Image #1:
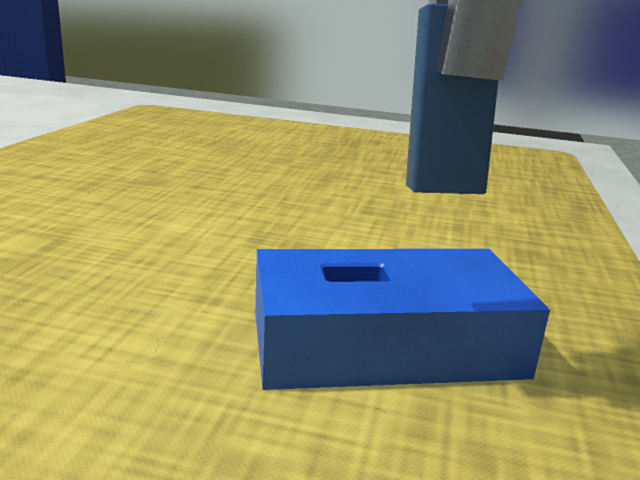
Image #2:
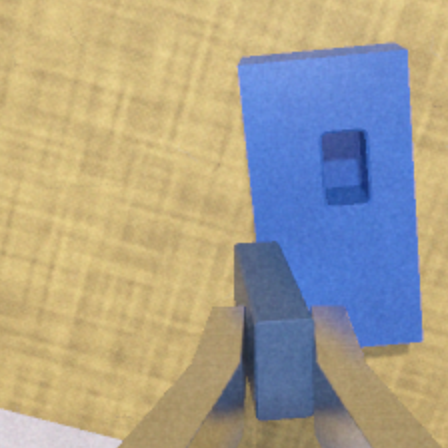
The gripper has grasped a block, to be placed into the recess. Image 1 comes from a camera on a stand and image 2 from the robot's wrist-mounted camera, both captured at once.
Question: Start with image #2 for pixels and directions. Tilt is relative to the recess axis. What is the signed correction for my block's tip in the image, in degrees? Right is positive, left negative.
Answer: 8°
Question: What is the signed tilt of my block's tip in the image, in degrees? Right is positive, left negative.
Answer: -8°
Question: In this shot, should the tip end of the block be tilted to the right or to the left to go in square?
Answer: It should be tilted to the right.
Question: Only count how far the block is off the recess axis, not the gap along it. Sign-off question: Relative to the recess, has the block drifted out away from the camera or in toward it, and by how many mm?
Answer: Out away from the camera, 16.6 mm
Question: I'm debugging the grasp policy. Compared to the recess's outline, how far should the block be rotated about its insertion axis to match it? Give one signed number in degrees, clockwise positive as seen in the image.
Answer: -5°
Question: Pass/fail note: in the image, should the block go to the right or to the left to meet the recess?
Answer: To the right
